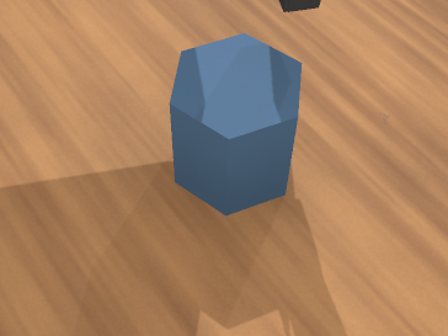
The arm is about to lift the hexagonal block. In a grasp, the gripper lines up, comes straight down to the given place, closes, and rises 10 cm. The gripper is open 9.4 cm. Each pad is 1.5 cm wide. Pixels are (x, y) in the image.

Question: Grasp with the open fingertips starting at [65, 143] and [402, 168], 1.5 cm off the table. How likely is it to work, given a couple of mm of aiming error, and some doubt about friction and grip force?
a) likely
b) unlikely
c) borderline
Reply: a
